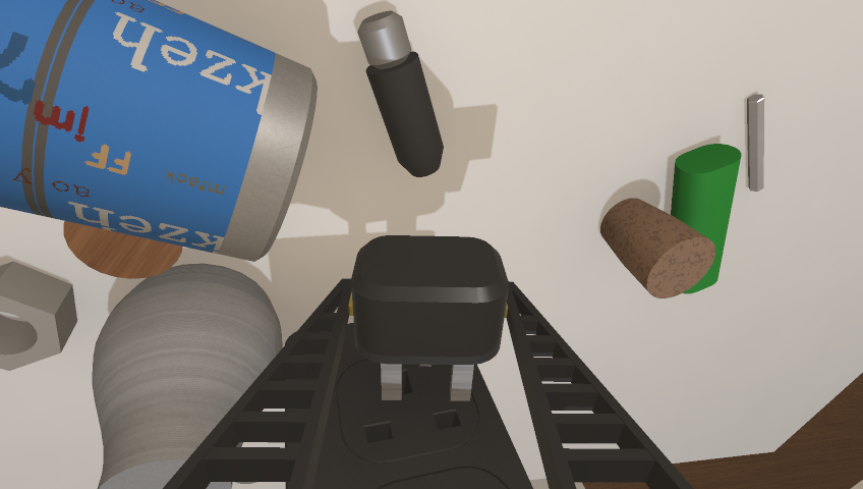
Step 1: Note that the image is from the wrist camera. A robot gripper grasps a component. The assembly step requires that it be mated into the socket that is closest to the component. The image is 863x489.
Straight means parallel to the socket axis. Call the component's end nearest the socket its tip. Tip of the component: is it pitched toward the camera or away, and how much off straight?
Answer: Toward, 4°

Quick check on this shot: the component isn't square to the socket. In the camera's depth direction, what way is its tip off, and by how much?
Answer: Toward the camera, 4°

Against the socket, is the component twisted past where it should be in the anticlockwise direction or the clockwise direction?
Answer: clockwise

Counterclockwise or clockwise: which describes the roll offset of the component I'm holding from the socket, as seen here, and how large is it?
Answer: Clockwise, 15°.

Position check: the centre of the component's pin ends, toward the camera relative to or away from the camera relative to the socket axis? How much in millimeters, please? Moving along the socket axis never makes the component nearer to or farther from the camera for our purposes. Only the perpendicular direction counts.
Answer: away, 9.7 mm

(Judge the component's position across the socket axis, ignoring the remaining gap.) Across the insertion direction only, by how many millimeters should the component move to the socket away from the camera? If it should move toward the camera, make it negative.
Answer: -9.7 mm

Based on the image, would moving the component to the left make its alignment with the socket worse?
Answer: No
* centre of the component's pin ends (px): (425, 375)
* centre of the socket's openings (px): (406, 400)
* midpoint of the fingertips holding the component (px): (427, 285)
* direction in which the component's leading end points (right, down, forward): [-0.03, 0.87, 0.49]
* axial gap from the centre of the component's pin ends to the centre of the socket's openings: 1.9 mm
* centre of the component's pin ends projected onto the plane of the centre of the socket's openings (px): (425, 378)
